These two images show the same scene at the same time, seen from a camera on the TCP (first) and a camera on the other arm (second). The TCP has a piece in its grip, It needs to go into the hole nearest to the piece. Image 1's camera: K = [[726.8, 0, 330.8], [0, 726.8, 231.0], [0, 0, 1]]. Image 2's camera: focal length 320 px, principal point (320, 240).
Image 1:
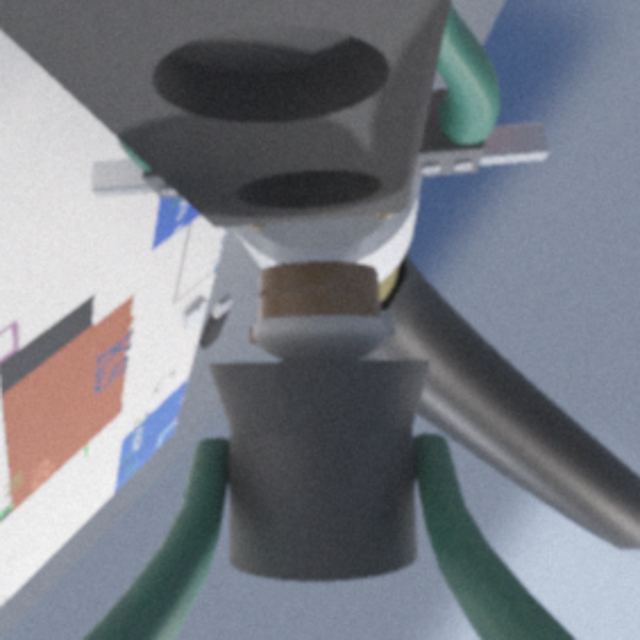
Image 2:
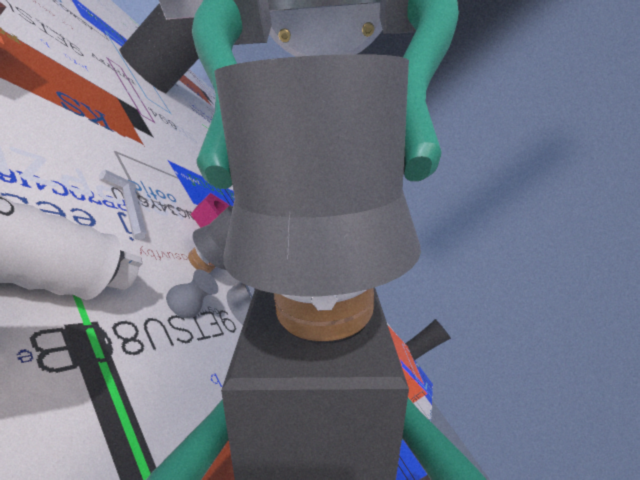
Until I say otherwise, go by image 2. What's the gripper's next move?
Tilt the piece's rear end 3.2° right, pivoting on its tip. Move the piece 14 mm away from the camera. Then guide it straight in.
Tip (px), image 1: (319, 269)
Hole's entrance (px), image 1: (309, 191)
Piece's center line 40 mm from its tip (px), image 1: (322, 499)
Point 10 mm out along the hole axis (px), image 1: (314, 250)
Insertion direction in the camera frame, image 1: [-0.07, -0.98, 0.20]
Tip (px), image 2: (324, 310)
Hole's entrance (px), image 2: (324, 314)
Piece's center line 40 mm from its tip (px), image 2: (314, 125)
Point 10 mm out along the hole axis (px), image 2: (324, 283)
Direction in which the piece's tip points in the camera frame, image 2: [0.05, 0.92, 0.39]
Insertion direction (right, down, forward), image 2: [0.00, 0.93, 0.38]
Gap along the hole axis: 11 mm
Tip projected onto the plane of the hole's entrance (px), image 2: (324, 349)
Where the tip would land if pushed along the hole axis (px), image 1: (315, 210)
